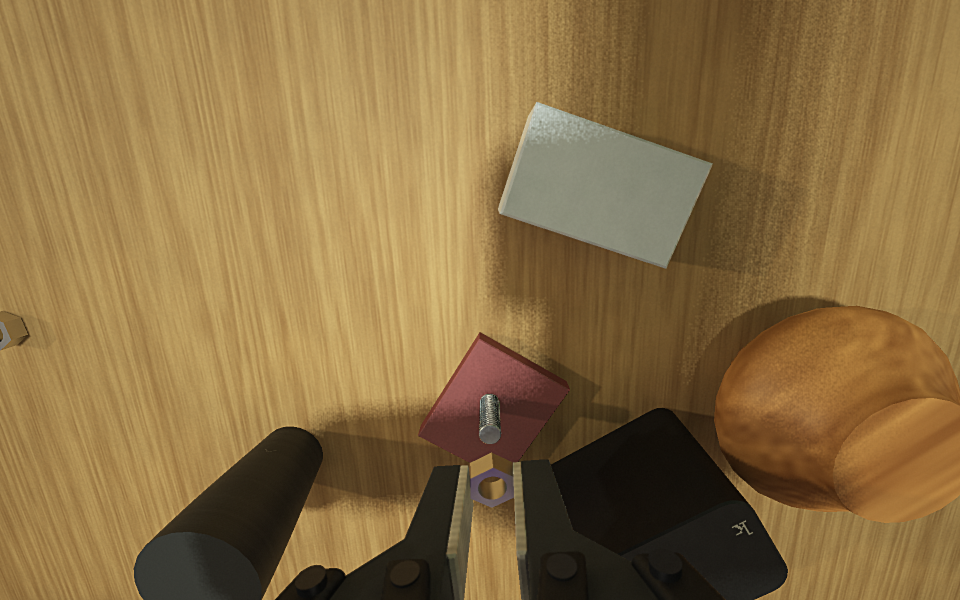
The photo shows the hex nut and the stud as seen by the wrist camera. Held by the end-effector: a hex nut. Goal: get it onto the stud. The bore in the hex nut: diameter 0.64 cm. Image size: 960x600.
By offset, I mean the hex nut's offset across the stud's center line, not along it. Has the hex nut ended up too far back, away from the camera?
Yes
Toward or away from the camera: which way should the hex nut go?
Toward the camera
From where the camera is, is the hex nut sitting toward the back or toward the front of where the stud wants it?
back
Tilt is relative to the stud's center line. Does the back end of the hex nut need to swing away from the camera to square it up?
No
